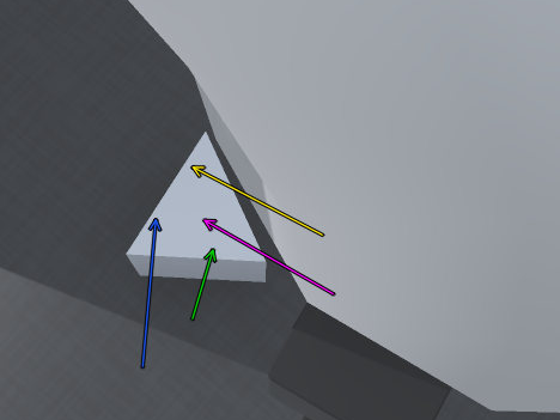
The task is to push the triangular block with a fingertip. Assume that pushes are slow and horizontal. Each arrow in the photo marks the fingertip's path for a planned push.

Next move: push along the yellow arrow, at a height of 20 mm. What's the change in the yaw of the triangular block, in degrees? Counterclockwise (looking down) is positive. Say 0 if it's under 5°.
30

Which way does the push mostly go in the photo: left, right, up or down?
left

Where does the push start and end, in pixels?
From (322, 235) to (193, 167)
